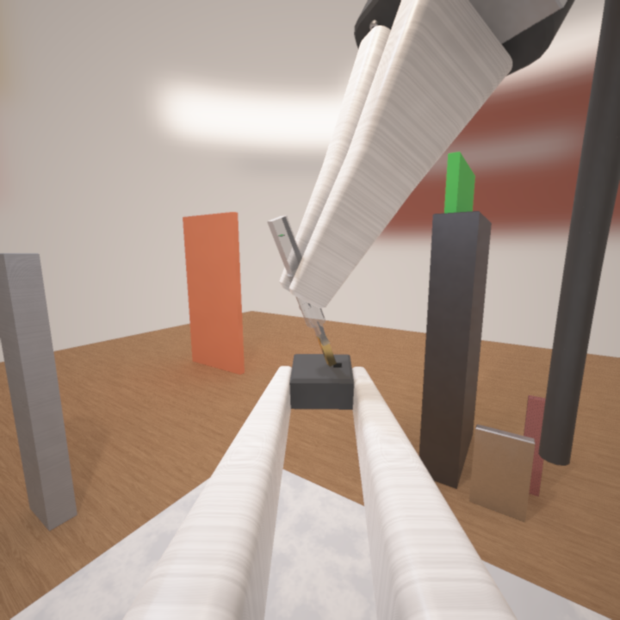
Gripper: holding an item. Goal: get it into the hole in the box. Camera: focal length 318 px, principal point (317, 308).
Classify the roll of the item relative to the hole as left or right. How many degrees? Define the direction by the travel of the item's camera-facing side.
Can't tell exactly from this view: somewhere between 6° left and 47° right. I'd look again from closer, or from another side.

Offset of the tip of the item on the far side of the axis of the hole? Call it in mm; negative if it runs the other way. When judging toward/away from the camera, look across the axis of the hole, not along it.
0

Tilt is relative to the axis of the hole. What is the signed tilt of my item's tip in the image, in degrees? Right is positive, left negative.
19°

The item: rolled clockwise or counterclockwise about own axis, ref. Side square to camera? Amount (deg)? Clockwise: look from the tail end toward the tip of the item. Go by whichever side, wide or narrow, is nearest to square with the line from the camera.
Hard to tell from this view: probably between 2° clockwise and 52° counterclockwise. I'd look again from closer, or from another side.

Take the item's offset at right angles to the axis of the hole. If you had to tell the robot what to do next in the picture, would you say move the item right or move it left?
I'd say move it right.

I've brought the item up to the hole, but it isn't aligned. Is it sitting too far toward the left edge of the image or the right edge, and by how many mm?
The left edge, 3 mm

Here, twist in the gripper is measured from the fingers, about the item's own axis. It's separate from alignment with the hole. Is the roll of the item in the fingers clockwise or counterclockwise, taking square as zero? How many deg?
Hard to tell from this view: probably between 46° clockwise and 7° counterclockwise. A closer look or another angle would help.
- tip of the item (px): (331, 363)
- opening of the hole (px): (337, 365)
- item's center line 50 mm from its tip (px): (294, 266)
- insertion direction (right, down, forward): [0.00, 0.92, 0.39]
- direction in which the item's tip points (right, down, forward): [0.33, 0.88, 0.35]
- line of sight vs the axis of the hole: 57°

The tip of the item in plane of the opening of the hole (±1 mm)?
yes
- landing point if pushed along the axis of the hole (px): (331, 365)
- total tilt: 19°
